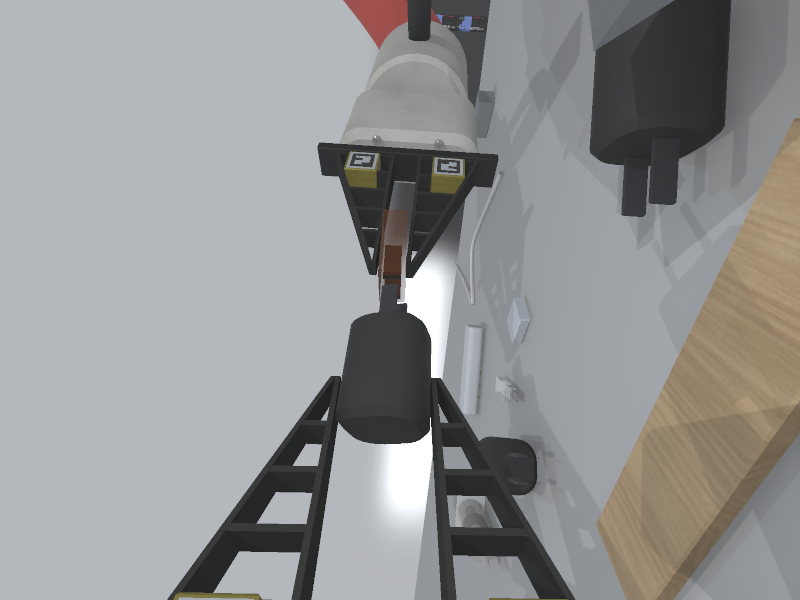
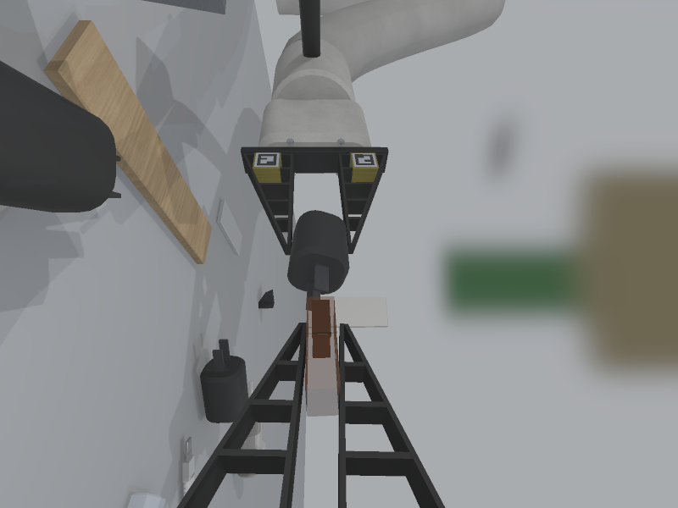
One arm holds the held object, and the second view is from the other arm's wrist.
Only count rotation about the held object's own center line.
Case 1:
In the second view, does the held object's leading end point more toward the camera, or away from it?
toward

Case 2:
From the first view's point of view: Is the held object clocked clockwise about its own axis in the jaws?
no
